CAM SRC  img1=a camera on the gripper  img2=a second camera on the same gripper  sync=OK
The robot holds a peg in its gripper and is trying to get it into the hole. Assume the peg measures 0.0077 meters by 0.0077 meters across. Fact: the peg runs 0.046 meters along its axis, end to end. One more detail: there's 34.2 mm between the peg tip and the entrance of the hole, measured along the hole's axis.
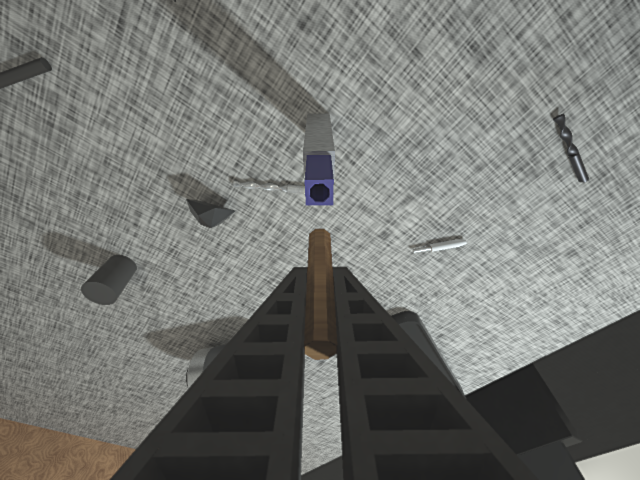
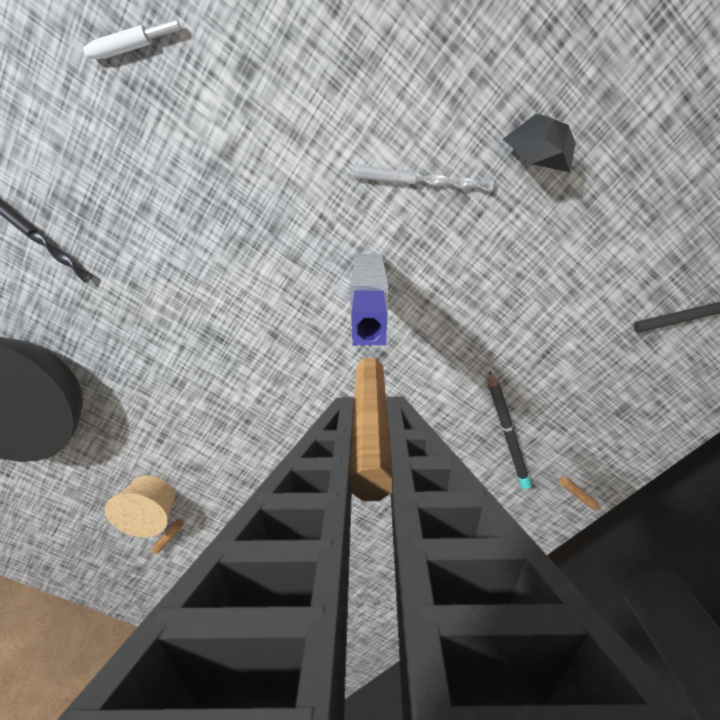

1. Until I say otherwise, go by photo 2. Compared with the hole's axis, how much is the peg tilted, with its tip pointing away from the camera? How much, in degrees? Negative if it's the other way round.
0

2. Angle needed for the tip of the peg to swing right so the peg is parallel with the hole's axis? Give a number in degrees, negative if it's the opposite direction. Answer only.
0
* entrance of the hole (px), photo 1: [319, 193]
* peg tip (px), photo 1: [319, 237]
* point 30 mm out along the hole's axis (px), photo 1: [319, 229]
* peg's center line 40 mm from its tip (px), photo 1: [320, 330]
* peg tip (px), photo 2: [369, 369]
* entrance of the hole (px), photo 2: [369, 329]
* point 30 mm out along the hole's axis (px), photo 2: [369, 364]
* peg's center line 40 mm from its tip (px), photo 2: [370, 464]
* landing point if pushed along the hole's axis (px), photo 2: [369, 328]
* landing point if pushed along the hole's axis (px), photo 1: [319, 193]
